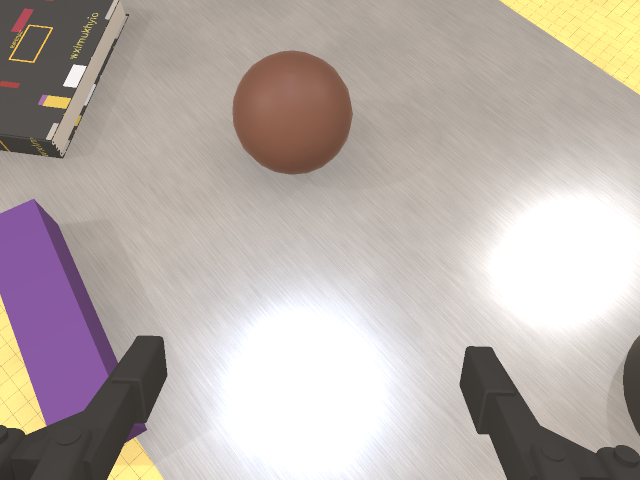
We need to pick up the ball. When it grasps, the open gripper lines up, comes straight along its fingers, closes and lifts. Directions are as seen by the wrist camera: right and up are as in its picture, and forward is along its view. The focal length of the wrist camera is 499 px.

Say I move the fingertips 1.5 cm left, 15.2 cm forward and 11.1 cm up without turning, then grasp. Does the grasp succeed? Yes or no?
Yes
